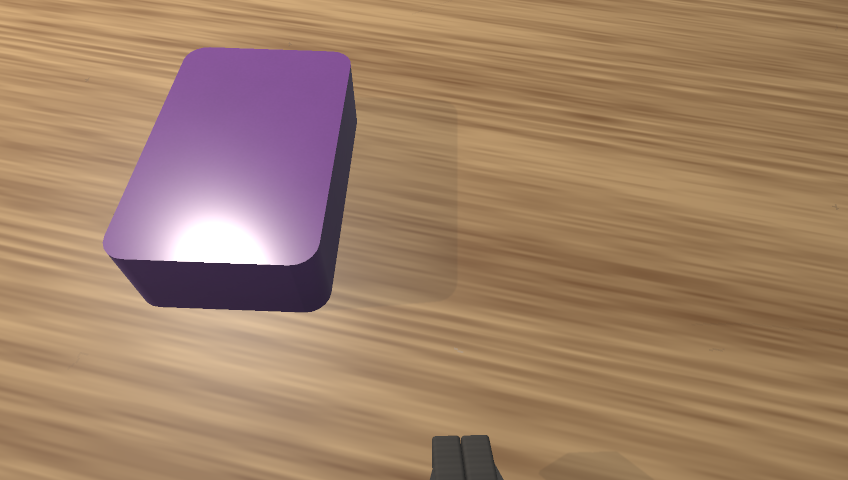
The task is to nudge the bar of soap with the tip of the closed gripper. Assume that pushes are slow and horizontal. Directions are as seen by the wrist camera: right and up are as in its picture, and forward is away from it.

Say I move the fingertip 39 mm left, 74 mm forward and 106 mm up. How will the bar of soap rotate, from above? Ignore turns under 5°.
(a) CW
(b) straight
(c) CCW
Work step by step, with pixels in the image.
The push goes from [460, 448] to [330, 54].
In the image, it goes mostly up.
The center of mass is at [253, 168]. Projected to the push's height, it's at [247, 151].
The push's line passes right of the center of mass.
Pushing up, right of the center of mass, turns it counterclockwise.
Answer: c

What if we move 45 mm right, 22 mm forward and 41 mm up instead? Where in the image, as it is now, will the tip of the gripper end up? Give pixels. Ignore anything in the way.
[636, 246]
